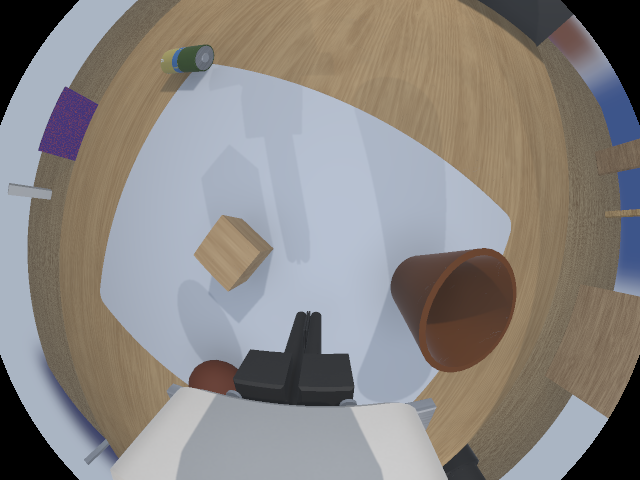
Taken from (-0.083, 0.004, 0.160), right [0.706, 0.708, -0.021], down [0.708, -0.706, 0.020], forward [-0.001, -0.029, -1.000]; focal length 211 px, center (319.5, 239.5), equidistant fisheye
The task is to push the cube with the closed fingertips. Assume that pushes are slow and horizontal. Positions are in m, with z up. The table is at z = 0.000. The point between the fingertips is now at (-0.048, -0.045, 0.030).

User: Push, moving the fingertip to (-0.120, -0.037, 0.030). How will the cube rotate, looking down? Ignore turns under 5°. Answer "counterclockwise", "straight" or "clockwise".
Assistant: counterclockwise

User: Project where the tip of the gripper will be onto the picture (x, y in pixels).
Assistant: (239, 239)

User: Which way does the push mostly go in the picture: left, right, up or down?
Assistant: up
